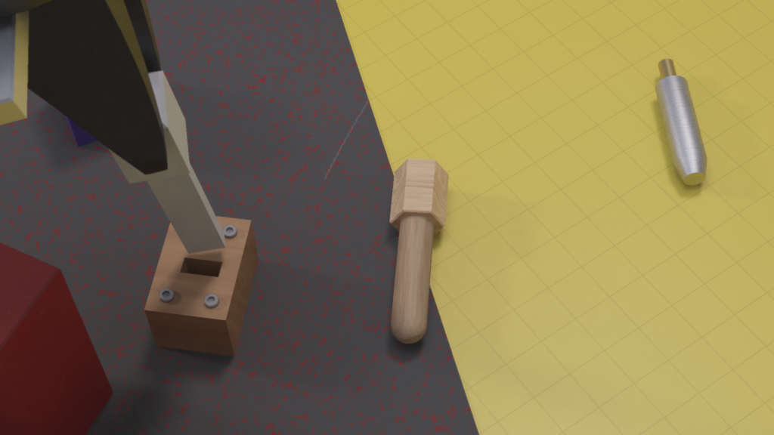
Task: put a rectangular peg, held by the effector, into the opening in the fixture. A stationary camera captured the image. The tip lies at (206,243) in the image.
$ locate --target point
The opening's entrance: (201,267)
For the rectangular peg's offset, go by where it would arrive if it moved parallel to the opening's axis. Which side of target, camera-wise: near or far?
Far.
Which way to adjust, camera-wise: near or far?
Near.
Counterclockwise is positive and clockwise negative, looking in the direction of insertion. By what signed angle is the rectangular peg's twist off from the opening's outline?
+17°
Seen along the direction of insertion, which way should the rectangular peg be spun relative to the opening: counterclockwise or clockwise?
It should be spun clockwise.
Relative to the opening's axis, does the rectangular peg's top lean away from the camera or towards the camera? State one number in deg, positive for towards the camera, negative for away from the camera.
9
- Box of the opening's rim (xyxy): [180, 257, 222, 277]
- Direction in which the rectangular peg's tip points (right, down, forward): [0.07, 0.40, 0.91]
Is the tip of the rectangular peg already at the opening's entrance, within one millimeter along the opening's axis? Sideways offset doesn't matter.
No
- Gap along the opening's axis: 5.8 mm
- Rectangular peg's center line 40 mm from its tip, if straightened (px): (186,164)
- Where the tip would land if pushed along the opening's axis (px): (208,253)
